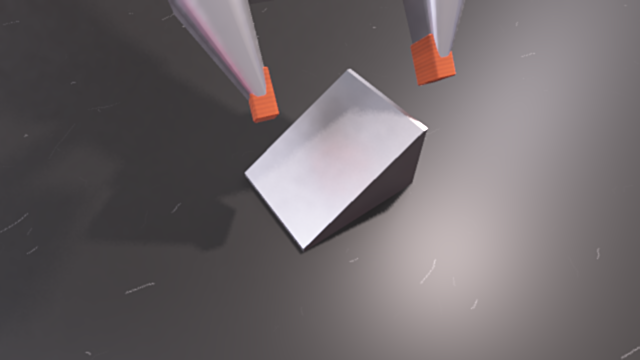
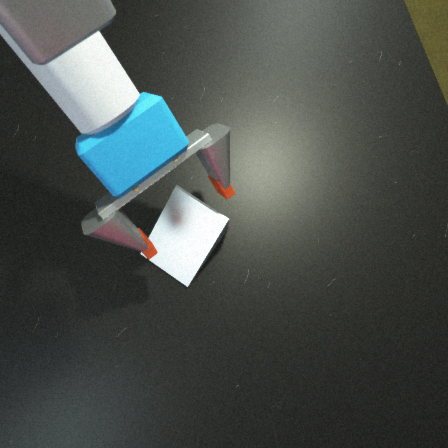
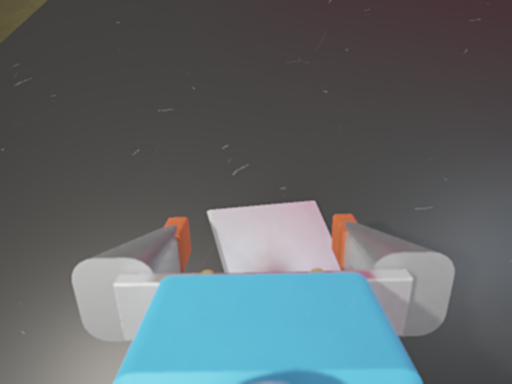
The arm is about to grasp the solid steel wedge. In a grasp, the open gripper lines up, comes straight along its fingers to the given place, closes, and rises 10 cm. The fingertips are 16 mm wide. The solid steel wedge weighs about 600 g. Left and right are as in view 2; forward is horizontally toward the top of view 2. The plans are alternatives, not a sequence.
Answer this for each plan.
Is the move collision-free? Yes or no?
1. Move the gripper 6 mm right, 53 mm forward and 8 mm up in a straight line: Yes
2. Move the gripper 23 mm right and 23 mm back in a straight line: Yes
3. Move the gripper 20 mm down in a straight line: Yes
